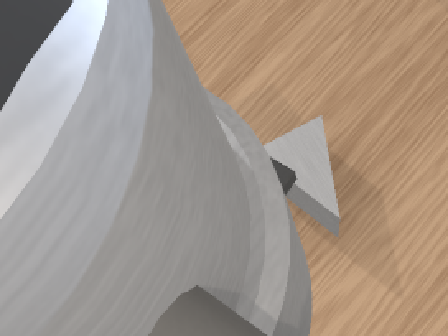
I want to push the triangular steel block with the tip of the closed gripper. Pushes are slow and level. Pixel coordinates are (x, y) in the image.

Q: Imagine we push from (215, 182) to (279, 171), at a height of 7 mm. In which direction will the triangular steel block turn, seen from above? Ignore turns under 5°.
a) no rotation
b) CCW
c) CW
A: c
